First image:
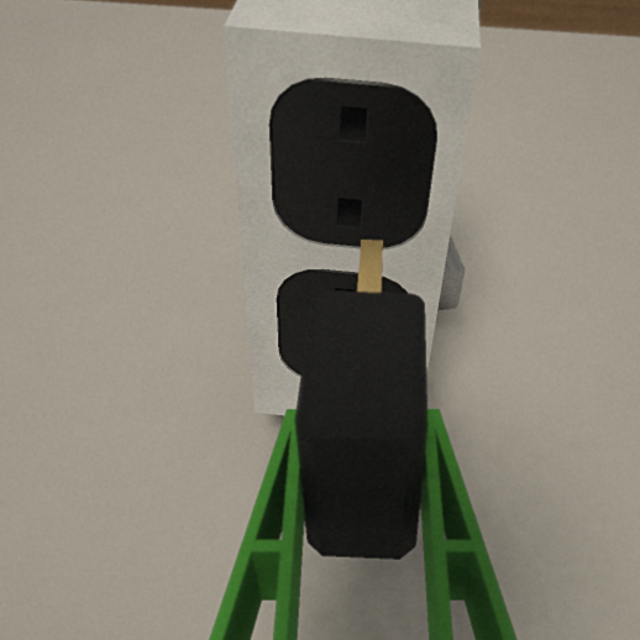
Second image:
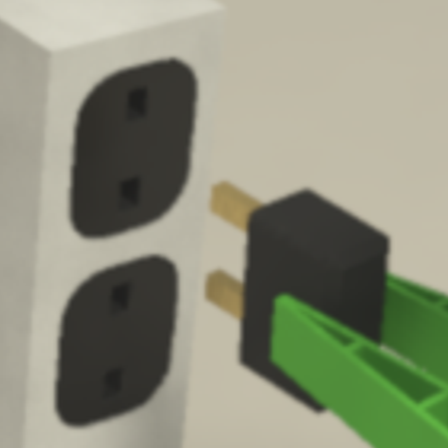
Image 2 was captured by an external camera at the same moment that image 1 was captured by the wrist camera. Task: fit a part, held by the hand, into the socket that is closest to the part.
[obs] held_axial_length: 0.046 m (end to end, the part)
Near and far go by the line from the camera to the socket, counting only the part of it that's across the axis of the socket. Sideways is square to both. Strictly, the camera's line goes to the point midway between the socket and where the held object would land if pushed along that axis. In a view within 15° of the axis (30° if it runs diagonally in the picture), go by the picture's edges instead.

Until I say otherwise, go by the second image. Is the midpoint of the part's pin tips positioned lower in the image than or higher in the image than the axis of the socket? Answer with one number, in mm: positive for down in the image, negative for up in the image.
6
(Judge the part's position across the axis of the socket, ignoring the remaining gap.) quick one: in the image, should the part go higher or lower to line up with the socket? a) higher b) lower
a
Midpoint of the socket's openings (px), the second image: (133, 149)
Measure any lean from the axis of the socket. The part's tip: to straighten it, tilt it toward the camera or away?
Away, by 2°.
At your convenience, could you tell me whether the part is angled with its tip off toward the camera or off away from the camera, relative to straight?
Toward
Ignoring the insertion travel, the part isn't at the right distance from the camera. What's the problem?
It's too far from the camera.
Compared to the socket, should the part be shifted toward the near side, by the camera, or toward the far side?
Toward the near side, 14 mm.
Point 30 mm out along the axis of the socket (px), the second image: (221, 208)
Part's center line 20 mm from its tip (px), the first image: (367, 372)
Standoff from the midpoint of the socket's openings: 21 mm
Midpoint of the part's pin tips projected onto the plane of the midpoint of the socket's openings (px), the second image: (153, 198)
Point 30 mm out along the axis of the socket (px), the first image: (333, 270)
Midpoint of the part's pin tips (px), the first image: (371, 293)
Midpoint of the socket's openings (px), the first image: (351, 171)
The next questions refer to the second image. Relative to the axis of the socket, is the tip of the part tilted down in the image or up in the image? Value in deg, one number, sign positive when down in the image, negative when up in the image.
2
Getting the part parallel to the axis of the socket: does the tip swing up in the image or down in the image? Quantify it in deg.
2° up
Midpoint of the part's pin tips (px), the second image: (213, 239)
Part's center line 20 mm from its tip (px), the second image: (276, 278)
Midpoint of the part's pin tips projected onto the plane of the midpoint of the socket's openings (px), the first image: (379, 226)
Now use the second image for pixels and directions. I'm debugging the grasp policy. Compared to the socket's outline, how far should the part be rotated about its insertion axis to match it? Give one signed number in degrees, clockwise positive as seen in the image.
3°
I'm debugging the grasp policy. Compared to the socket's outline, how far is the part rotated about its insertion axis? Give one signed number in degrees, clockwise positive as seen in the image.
-3°
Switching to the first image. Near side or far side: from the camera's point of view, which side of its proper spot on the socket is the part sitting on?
Far side
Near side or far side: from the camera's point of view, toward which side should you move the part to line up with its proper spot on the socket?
Near side
